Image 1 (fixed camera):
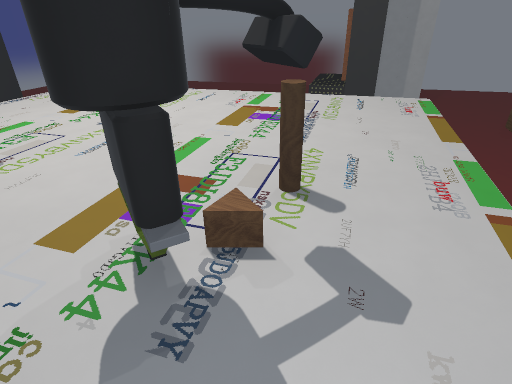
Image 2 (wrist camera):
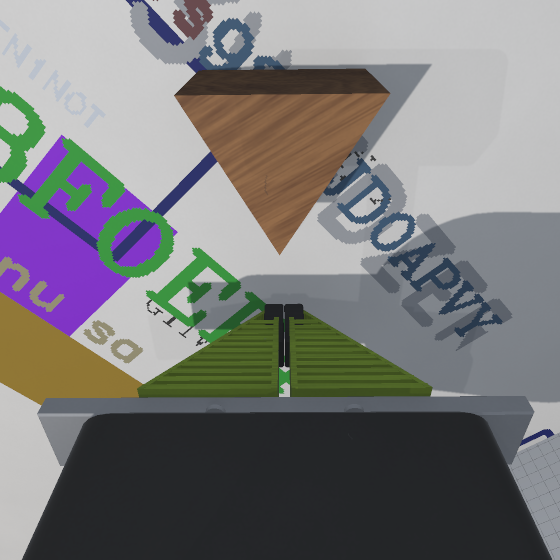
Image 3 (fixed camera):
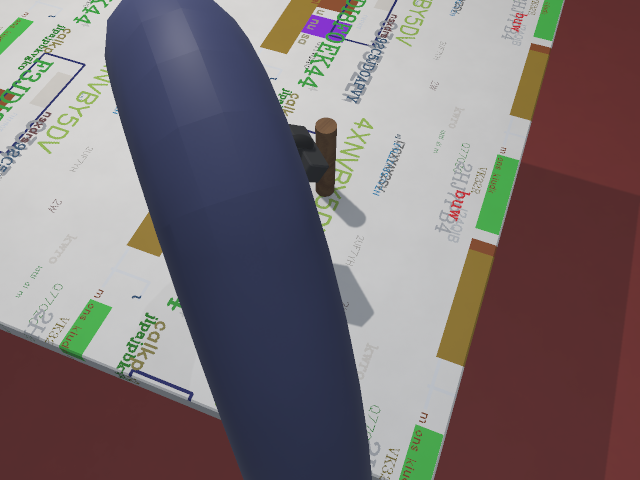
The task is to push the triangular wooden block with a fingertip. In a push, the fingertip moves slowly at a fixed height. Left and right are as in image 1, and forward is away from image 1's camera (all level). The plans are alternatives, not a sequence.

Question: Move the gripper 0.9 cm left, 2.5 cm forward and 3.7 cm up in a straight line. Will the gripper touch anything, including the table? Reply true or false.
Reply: false

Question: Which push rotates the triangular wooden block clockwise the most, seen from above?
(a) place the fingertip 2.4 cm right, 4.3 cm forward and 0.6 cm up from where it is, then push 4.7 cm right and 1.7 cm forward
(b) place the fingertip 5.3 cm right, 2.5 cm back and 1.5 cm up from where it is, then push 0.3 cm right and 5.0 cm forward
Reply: (a)

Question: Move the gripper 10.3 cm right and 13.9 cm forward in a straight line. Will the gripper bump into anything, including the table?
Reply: Yes.
